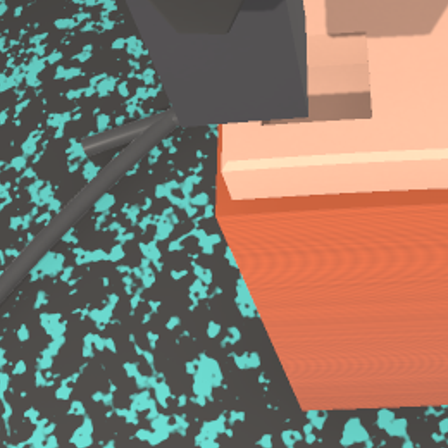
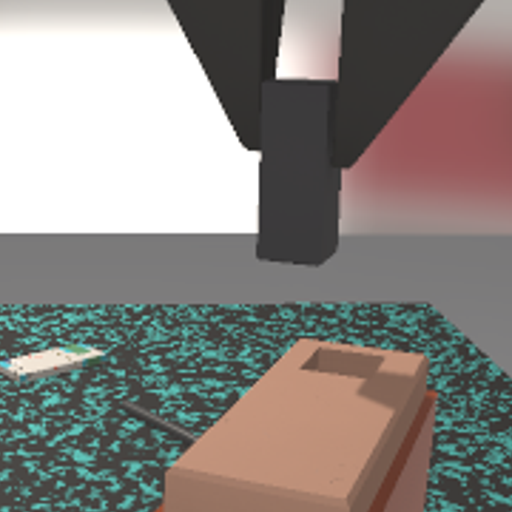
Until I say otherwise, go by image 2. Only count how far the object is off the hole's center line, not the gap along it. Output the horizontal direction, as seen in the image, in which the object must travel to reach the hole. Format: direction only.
right
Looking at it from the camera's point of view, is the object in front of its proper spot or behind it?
behind
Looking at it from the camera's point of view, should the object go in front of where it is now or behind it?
front
